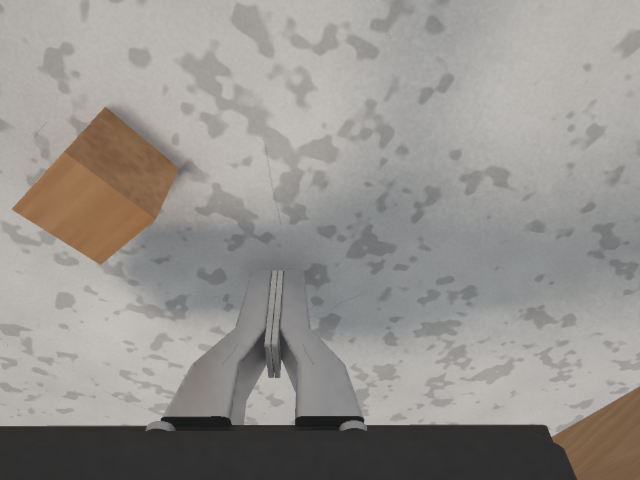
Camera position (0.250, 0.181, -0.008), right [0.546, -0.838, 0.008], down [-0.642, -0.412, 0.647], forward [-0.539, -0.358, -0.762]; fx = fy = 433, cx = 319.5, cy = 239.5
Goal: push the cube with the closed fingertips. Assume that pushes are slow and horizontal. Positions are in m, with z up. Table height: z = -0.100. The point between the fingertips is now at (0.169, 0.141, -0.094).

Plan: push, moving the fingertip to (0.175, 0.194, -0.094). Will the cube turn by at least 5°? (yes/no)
yes
